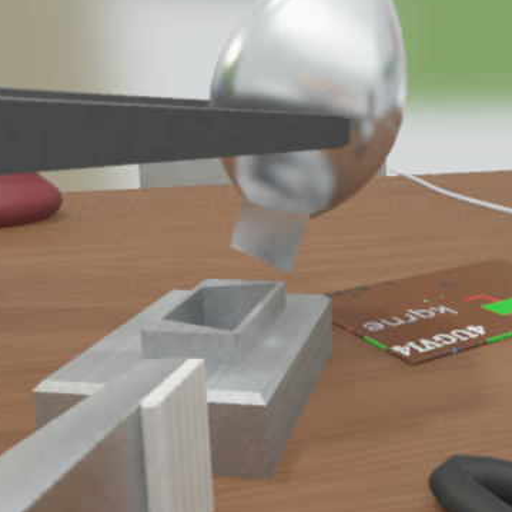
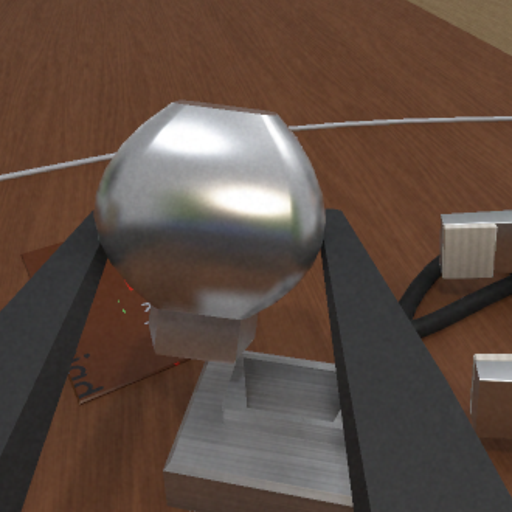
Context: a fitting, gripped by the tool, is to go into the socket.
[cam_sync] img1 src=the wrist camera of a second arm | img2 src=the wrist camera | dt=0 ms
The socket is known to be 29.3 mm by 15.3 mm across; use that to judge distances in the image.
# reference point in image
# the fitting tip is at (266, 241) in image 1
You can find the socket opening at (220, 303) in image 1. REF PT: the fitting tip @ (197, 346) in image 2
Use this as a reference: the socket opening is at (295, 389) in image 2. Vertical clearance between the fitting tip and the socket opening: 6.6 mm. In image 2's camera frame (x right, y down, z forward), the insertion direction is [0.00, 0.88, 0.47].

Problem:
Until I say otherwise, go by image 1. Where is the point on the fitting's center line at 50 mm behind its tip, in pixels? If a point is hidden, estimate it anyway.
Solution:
(334, 24)

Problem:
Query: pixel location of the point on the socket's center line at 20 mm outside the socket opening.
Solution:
(214, 201)

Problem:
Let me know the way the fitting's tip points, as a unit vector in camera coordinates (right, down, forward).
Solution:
[-0.32, 0.90, 0.30]

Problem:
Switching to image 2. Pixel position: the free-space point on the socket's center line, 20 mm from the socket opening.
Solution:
(296, 326)

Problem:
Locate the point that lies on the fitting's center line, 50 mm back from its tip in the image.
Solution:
(221, 147)

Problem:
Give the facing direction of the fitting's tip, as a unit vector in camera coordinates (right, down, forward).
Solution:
[-0.13, 0.98, 0.16]

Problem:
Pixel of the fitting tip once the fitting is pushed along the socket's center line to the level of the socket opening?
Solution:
(199, 366)

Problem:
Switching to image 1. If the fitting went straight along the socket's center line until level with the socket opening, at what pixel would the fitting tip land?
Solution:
(268, 269)

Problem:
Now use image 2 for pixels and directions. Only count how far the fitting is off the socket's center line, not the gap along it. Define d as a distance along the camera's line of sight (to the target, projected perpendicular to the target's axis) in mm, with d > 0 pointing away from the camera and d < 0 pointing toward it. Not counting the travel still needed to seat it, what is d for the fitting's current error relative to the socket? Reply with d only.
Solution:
8

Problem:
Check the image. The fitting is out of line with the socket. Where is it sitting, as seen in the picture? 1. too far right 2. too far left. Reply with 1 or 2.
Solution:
2

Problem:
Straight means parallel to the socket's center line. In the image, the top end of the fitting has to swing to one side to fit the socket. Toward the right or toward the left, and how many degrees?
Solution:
Toward the left, 8°

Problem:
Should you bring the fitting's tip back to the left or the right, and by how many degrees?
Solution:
The right, 8°

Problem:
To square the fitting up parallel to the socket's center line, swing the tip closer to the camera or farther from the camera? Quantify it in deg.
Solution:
farther, 19°

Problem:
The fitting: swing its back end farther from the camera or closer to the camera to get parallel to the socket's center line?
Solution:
closer

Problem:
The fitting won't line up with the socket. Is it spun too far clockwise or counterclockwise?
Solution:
It's spun 10° too far counterclockwise.

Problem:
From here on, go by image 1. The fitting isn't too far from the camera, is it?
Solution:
Yes, it is.

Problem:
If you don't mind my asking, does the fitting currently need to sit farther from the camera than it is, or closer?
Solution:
closer
